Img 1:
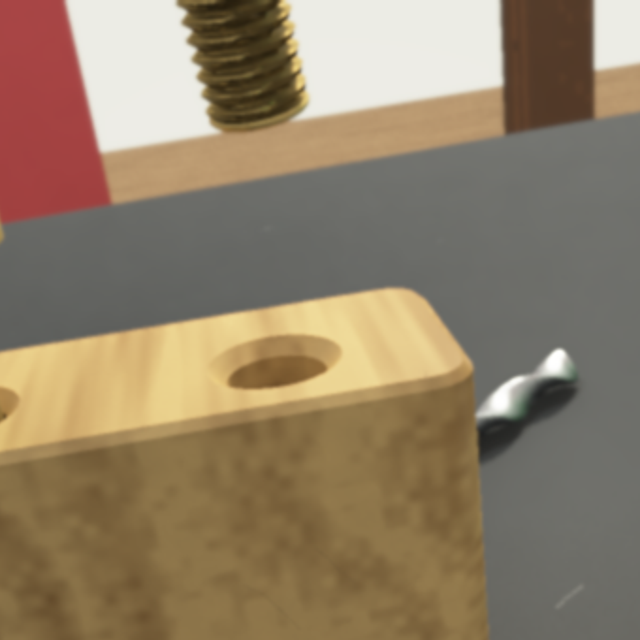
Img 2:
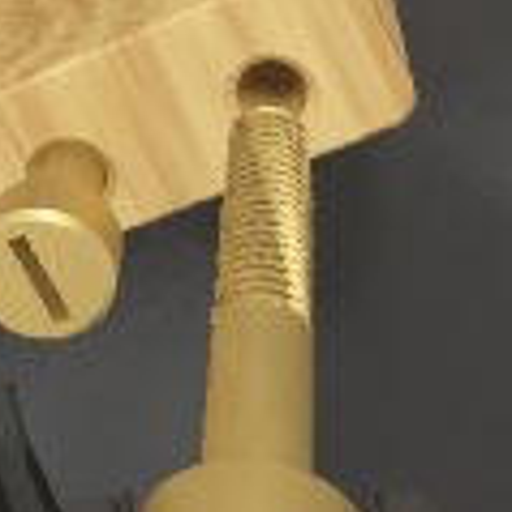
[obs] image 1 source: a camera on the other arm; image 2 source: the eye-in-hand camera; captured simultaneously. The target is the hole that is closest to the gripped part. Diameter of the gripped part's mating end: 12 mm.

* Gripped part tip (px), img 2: (269, 136)
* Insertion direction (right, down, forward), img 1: [0.12, 0.88, 0.47]
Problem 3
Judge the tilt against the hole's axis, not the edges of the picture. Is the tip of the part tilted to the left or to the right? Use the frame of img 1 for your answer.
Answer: The tip is tilted to the right.
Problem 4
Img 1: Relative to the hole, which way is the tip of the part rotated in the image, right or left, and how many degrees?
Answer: Right, 5 degrees
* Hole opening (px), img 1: (274, 360)
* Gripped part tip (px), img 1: (260, 112)
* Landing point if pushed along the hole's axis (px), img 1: (293, 336)
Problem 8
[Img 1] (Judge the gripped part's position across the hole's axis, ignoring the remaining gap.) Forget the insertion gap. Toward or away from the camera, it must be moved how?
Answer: Toward the camera
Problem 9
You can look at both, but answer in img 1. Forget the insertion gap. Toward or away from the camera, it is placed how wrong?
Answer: Too far away from the camera
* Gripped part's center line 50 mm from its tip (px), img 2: (258, 428)
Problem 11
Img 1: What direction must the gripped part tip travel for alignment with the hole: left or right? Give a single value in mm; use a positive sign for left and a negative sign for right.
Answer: 2.7
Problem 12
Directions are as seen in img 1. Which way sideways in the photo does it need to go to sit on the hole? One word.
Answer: left
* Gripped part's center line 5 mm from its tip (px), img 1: (249, 67)
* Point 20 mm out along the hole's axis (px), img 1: (247, 191)
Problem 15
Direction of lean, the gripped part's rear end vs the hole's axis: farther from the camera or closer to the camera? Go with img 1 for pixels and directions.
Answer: Closer
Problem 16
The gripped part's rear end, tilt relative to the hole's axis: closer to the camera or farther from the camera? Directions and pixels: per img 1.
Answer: Closer
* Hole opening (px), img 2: (271, 98)
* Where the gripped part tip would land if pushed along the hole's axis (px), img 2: (271, 58)
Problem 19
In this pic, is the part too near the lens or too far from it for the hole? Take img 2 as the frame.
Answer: Too near
